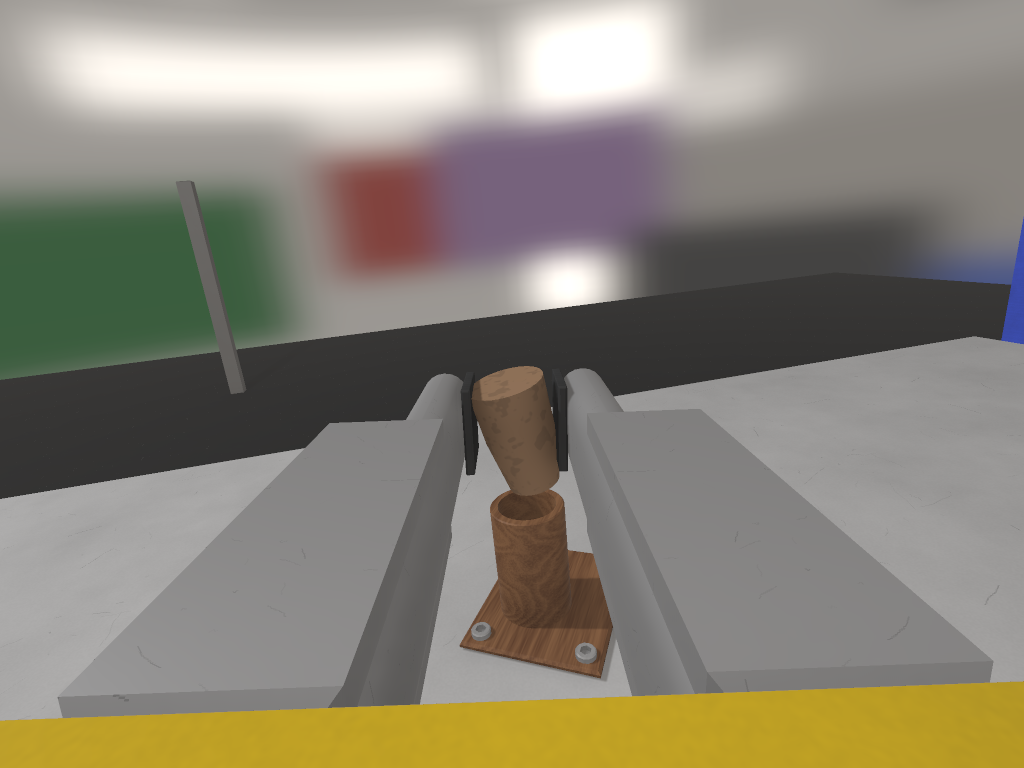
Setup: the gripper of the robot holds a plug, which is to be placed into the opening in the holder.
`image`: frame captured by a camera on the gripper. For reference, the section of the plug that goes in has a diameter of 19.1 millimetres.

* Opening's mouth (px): (526, 504)
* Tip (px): (534, 479)
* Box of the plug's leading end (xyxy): [509, 465, 559, 495]
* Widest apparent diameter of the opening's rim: 59 px
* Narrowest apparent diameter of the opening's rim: 30 px
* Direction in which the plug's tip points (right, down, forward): [0.27, 0.90, 0.35]
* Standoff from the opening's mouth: 20 mm
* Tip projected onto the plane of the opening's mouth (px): (539, 541)
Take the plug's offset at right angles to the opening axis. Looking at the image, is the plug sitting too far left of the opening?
No
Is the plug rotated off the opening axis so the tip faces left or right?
Right
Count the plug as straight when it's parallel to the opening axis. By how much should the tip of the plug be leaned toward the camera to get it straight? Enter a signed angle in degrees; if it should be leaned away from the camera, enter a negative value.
5°
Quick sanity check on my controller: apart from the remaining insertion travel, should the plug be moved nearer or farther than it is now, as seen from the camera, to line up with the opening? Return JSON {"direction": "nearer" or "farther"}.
{"direction": "farther"}
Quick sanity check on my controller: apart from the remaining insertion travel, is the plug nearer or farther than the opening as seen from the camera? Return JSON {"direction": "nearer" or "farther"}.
{"direction": "nearer"}
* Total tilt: 11°
